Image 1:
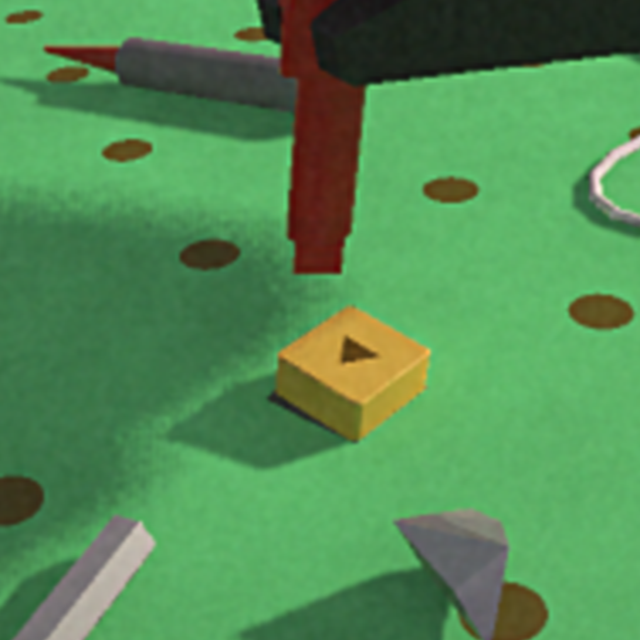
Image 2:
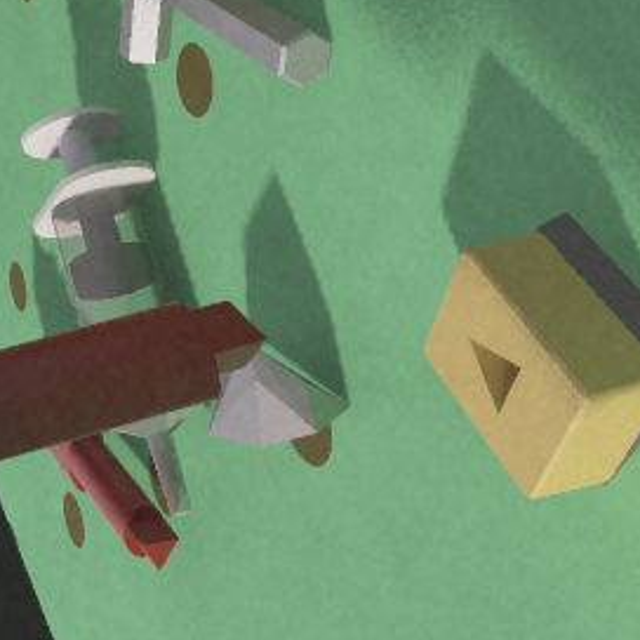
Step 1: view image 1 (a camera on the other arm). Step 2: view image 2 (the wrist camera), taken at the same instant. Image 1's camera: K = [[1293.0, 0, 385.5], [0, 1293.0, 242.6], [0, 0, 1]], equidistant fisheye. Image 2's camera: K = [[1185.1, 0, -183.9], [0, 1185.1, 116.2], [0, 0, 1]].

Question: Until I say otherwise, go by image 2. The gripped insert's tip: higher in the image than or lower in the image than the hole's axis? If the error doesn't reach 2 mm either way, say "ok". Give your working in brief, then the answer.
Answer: Tip at (247, 335), hole at (495, 373)
Gap along the axis ≈ 23.1 mm
Pushed straight in, it lands at (441, 291)
Its miss has a component of 92.9 px up in the image
Scale that way ≈ 9.57 px/mm
Offset = 92.9 / 9.57 = 9.7 mm
Answer: Higher
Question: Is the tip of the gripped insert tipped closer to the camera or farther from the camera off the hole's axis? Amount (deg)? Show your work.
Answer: Tip at (247, 335)
20 mm back along its center line: (82, 381)
If it were straight, that would be at (75, 374)
The difference has a component of 3.8 px closer to the camera
At about 2.15 px/mm, that's 3.8 / 2.15 = 1.8 mm
Its tail end leans asin(1.8 / 20) = 5° that way, so its tip points farther from the camera
Answer: Farther, 5 degrees
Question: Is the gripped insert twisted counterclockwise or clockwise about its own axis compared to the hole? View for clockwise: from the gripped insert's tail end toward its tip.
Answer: Clockwise
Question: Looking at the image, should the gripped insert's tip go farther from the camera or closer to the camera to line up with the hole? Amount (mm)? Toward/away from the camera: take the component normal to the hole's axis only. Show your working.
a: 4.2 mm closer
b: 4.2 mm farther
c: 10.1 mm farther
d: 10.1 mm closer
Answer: Image 2: tip at (247, 335), hole at (495, 373)
Image 1: tip at (316, 267), hole at (354, 352)
Let g be the gap along the axis, d the offset away from image 2's camera, and s the offset downward in image 2
s ≈ -9.7 mm
In image 2 it looks 21.9 mm out along the axis: 0.87 g + 0.5 d + 0.02 s = 21.9
In image 1 it looks 12.9 mm out along the axis: 0.77 g - 0.59 d + 0.24 s = 12.9
Solving: g = 23.0 mm, d = 4.2 mm
Answer: a
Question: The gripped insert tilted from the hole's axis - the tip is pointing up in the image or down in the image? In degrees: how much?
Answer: Up, 3 degrees
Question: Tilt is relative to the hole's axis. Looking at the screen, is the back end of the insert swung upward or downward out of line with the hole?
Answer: downward
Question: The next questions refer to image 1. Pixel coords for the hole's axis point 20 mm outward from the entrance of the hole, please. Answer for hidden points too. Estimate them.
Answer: (363, 259)
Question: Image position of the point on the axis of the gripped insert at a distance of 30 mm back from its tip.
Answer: (331, 94)
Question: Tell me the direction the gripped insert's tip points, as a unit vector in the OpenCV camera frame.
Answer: [-0.10, 0.87, 0.49]
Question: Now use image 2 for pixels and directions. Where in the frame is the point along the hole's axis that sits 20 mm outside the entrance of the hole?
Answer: (318, 414)
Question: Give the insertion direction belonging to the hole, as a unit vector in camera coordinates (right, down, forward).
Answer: [0.98, -0.20, 0.07]
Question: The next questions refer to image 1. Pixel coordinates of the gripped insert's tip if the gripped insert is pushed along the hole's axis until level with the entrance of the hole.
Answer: (308, 376)
